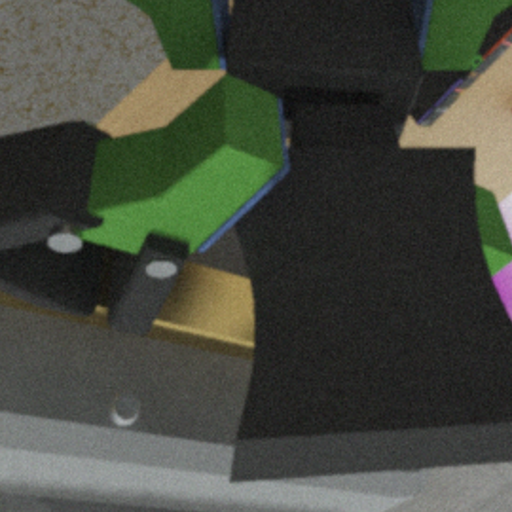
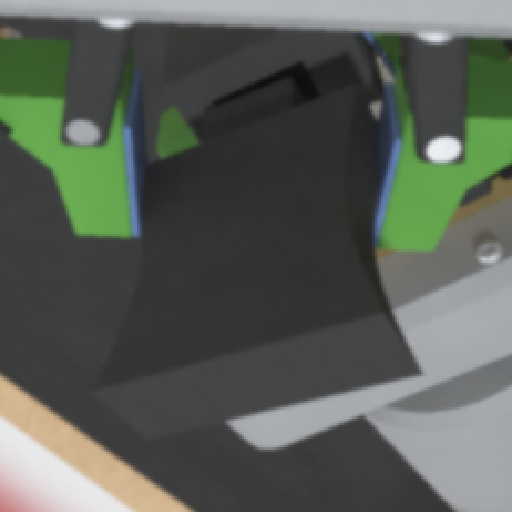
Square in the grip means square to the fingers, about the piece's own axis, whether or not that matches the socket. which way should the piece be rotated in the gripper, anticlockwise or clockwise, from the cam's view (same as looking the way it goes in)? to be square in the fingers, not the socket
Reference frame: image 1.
clockwise

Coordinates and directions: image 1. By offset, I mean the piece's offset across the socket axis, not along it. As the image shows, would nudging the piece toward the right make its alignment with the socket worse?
Yes

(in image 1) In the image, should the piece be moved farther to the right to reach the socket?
No

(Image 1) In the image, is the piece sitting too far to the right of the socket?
Yes

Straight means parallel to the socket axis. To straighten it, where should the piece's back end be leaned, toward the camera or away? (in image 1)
It should be leaned away from the camera.

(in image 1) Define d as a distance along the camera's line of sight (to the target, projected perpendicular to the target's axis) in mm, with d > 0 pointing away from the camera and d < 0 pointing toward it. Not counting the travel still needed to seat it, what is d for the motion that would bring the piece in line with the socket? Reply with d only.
-1.0

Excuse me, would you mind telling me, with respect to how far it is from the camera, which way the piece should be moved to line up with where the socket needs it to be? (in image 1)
Nearer the camera

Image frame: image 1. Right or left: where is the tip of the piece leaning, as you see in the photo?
left

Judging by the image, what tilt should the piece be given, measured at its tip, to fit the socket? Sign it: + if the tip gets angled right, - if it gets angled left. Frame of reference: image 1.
5.8°

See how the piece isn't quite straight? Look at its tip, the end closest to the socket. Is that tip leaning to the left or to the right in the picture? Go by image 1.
Left
